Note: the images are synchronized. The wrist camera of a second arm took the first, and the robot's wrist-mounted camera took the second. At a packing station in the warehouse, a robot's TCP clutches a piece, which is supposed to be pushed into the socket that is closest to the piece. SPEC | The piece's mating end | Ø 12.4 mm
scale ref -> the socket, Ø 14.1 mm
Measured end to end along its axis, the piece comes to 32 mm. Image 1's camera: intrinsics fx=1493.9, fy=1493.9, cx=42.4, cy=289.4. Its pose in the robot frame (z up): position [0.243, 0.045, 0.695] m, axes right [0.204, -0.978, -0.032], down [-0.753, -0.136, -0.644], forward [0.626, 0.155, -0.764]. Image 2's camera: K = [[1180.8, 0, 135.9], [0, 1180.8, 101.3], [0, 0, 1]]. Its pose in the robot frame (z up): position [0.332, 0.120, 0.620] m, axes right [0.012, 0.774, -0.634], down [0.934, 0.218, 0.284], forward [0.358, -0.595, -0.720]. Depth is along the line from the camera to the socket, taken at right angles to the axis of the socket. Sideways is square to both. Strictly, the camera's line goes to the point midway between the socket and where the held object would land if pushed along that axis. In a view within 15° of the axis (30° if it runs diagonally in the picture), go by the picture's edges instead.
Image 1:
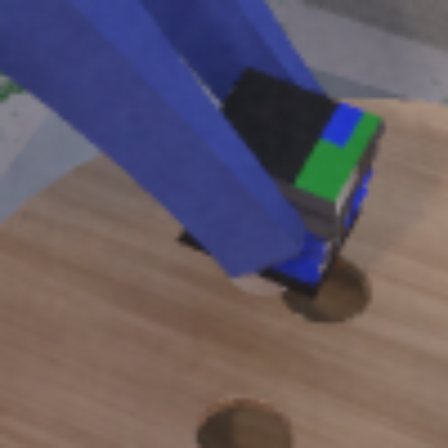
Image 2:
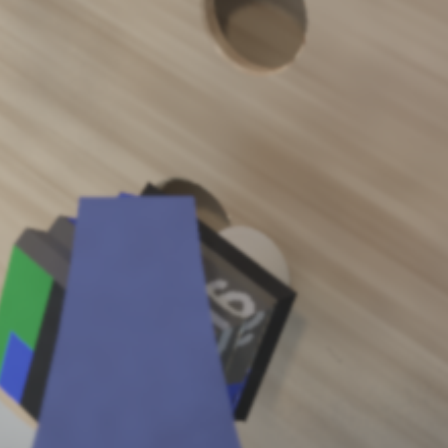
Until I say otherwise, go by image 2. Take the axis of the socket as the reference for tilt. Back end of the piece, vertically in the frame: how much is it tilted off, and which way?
5°, up
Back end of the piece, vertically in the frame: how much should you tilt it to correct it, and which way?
5°, down
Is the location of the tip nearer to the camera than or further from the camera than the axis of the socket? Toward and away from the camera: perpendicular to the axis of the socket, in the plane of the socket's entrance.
nearer
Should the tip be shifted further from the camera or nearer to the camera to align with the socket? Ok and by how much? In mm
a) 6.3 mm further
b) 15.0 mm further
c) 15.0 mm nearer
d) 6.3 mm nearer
a
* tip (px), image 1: (261, 266)
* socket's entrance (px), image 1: (324, 287)
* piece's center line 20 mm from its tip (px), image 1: (278, 187)
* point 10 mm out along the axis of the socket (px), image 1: (331, 245)
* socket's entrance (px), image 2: (188, 232)
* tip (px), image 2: (251, 272)
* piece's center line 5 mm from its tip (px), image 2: (225, 285)
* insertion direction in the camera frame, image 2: [0.63, -0.28, 0.72]
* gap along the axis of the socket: 1.0 mm
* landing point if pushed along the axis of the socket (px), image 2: (255, 269)
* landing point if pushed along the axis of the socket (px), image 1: (260, 269)
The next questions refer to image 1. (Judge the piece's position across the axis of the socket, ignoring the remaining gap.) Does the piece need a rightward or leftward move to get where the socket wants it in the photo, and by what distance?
Rightward, 10.5 mm
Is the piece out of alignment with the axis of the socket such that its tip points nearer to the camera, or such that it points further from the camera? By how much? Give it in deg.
further, 4°
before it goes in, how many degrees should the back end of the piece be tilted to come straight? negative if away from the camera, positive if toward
-4°
